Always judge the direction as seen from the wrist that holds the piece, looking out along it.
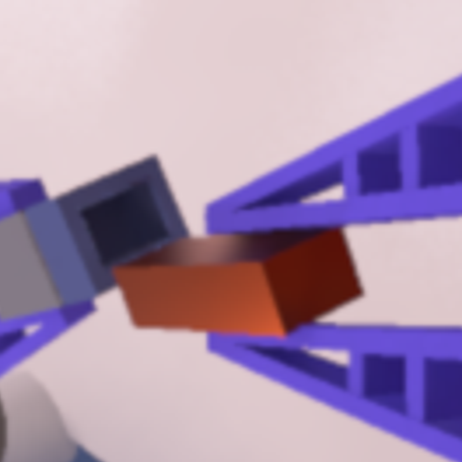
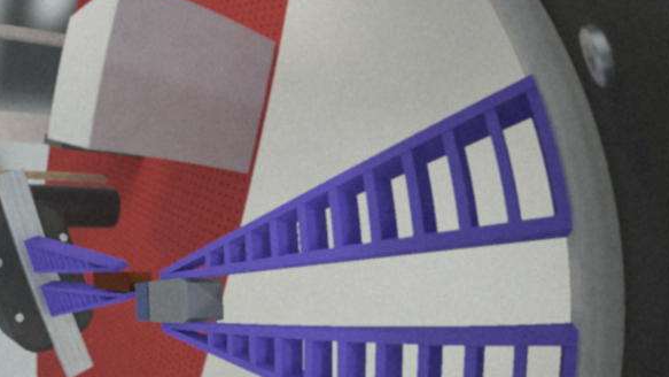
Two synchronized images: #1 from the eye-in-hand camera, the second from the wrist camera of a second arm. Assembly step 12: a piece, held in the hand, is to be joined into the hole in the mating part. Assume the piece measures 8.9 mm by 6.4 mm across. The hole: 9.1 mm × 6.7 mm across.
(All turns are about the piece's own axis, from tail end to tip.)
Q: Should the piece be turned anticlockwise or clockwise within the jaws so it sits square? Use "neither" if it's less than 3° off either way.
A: clockwise
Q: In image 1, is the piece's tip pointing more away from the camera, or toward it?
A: away
